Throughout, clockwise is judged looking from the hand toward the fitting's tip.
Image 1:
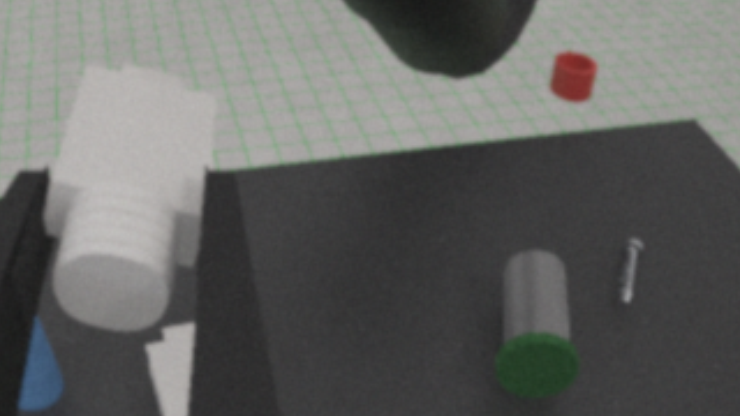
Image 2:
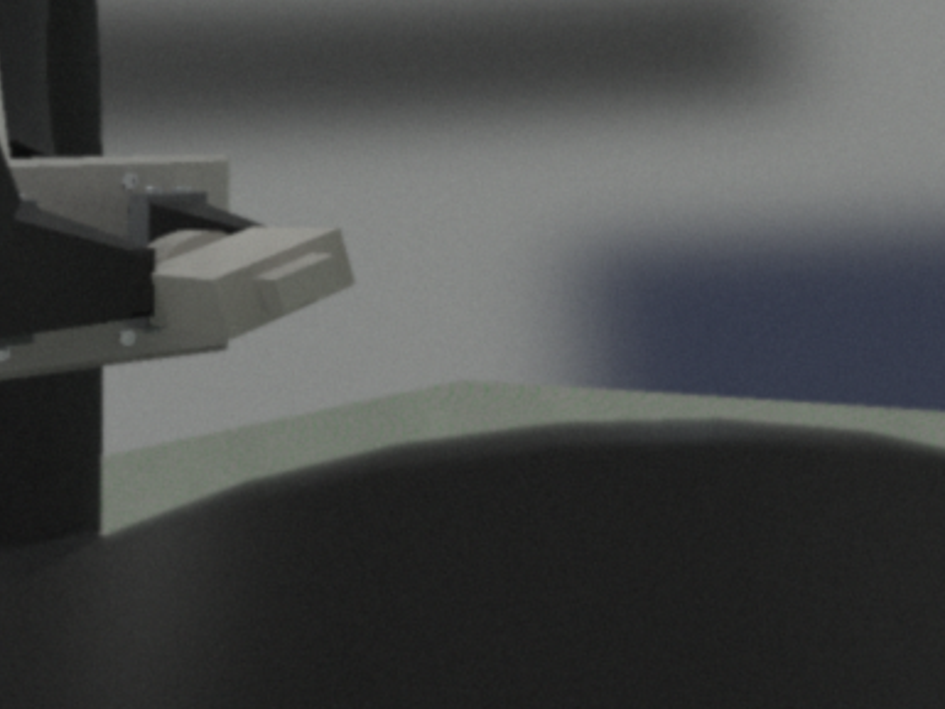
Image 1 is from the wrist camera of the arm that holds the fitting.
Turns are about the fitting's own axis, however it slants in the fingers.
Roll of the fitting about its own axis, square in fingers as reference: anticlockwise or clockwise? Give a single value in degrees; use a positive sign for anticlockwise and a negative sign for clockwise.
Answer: -17
